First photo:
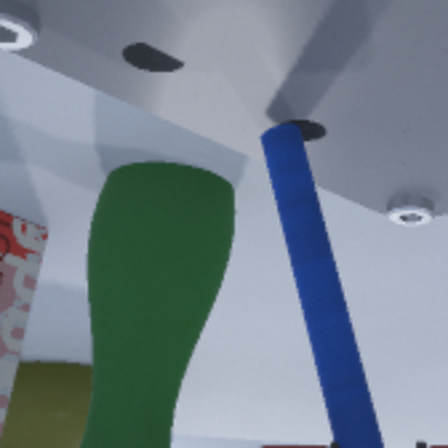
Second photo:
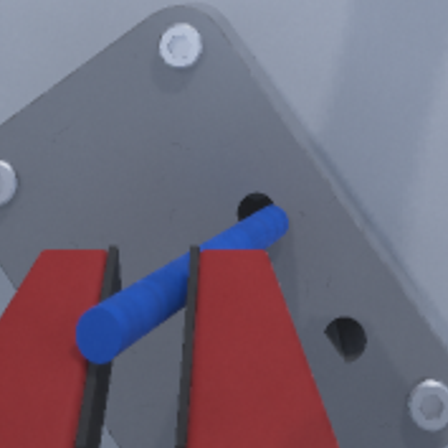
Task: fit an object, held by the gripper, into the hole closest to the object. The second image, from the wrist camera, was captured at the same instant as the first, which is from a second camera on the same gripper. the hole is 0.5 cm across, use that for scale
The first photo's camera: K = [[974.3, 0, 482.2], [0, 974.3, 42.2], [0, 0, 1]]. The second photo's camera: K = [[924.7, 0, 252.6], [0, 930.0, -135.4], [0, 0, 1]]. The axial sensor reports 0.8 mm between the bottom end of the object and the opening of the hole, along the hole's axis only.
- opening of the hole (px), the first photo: [302, 130]
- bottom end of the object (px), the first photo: [280, 133]
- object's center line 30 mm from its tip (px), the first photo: [357, 435]
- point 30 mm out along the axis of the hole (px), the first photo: [269, 444]
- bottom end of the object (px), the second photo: [273, 222]
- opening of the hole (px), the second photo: [256, 213]
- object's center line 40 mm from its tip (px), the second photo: [133, 312]
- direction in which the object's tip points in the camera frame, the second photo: [0.32, 0.17, 0.93]
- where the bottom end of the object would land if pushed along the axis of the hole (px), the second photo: [272, 220]
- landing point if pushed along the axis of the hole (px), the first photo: [281, 126]
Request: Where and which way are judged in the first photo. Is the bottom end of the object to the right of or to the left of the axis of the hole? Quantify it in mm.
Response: left, 2.2 mm
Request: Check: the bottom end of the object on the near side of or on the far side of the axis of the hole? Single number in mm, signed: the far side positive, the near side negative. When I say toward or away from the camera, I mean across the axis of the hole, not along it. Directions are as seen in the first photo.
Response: -0.4
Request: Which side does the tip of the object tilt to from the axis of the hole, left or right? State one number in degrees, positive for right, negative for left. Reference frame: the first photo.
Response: -19
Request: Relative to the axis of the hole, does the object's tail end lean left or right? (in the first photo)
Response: right
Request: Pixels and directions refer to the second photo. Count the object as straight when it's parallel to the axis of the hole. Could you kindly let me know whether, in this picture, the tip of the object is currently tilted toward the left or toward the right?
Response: The tip is tilted toward the right.
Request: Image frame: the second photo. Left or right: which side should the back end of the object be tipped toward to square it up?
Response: Right
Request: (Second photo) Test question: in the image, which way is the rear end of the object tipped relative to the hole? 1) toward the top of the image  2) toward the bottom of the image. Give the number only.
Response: 1
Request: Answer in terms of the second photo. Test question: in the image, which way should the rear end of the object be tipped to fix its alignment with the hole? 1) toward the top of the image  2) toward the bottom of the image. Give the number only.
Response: 2
